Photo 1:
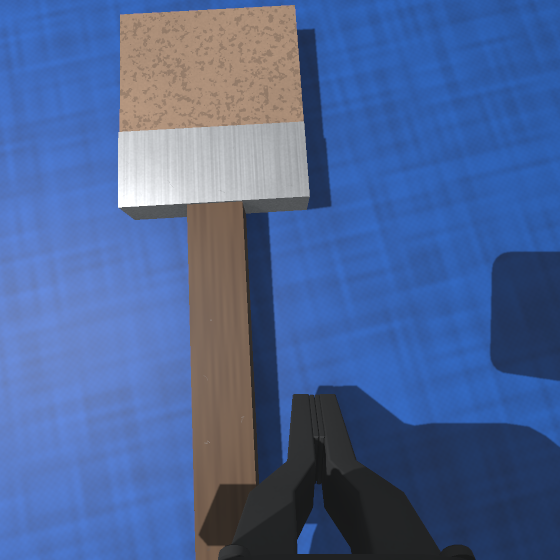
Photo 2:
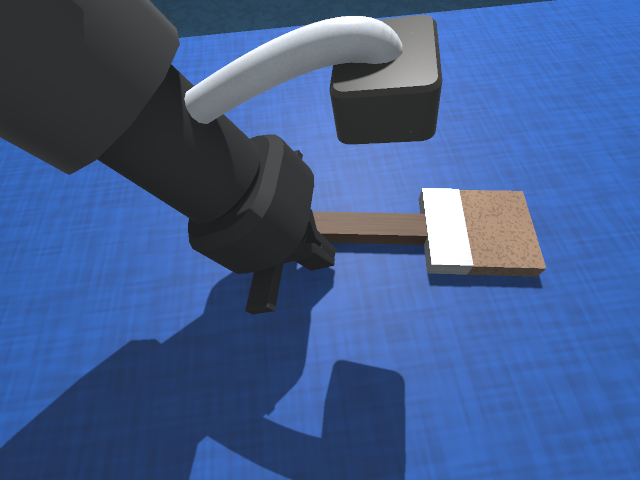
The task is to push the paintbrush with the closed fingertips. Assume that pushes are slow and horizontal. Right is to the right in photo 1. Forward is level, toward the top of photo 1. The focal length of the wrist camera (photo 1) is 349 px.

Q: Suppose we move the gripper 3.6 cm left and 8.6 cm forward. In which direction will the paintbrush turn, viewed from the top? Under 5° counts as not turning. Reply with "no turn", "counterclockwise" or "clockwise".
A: no turn

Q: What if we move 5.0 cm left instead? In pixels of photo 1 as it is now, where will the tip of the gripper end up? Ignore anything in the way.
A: (150, 417)
